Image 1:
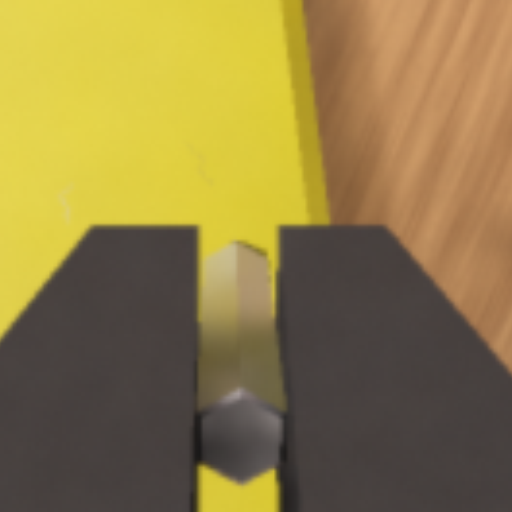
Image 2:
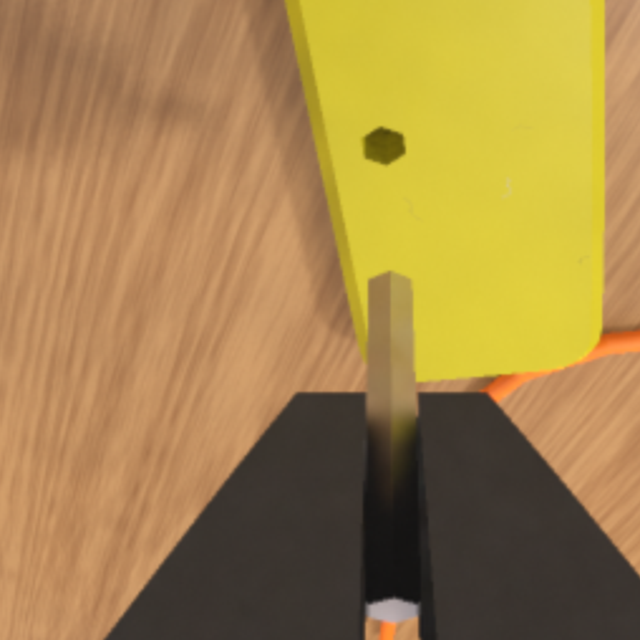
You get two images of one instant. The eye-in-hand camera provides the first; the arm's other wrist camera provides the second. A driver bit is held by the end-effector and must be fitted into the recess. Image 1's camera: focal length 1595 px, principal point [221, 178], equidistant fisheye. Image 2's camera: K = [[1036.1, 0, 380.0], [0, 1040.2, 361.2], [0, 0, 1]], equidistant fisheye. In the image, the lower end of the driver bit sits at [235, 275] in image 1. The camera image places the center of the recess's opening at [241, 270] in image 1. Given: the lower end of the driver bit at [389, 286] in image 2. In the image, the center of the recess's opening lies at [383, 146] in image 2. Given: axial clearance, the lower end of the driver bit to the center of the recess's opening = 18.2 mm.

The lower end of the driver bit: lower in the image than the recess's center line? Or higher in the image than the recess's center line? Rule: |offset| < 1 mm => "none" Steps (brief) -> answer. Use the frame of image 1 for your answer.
Tip at [235, 275], recess at [241, 270]
Gap along the axis ≈ 18.2 mm
Pushed straight in, it lands at [233, 216]
Its miss has a component of 54.3 px toward the top of the picture
Scale that way ≈ 11.56 px/mm
Offset = 54.3 / 11.56 = 4.7 mm
=> higher
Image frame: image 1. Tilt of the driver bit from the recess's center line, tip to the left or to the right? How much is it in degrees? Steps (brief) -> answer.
Tip at [235, 275]
30 mm back along its center line: [239, 399]
If it were straight, that would be at [240, 426]
The difference has a component of 0.9 px to the left
At about 18.49 px/mm, that's 0.9 / 18.49 = 0.0 mm
Its rear end leans asin(0.0 / 30) = 0° that way
=> 0°
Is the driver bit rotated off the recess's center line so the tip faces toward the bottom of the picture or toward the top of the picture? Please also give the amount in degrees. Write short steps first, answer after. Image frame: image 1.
Tip at [235, 275]
30 mm back along its center line: [239, 399]
If it were straight, that would be at [240, 426]
The difference has a component of 26.0 px toward the top of the picture
At about 17.24 px/mm, that's 26.0 / 17.24 = 1.5 mm
Its rear end leans asin(1.5 / 30) = 3° that way, so its tip points toward the bottom of the picture
=> 3° down
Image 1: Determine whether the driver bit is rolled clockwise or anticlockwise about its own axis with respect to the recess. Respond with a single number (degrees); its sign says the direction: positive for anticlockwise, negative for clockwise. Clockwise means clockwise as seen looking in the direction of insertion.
-8
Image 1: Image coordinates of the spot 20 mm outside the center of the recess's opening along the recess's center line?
[244, 345]
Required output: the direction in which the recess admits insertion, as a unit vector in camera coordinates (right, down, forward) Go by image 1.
[0.00, -0.21, 0.98]
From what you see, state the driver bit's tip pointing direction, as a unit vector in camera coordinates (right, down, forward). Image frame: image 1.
[0.00, -0.16, 0.99]
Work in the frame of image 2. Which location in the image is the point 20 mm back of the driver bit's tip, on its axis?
[391, 445]
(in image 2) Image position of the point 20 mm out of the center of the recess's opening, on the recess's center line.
[384, 263]
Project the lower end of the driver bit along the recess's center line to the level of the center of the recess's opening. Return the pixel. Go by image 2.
[388, 179]
